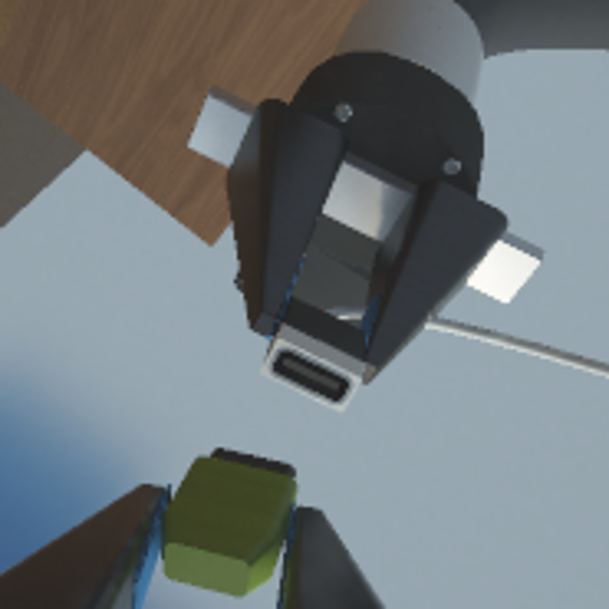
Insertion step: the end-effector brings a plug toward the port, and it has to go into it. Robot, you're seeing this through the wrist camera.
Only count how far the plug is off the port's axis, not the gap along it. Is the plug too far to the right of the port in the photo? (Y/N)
N

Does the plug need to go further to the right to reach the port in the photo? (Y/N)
Y

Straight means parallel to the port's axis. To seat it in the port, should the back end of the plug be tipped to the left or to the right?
right

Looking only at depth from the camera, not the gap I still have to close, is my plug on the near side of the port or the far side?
It's on the far side.

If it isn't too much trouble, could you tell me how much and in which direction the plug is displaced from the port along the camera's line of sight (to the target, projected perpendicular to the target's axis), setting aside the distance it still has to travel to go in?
6.3 mm away from the camera

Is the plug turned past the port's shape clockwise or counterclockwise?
counterclockwise
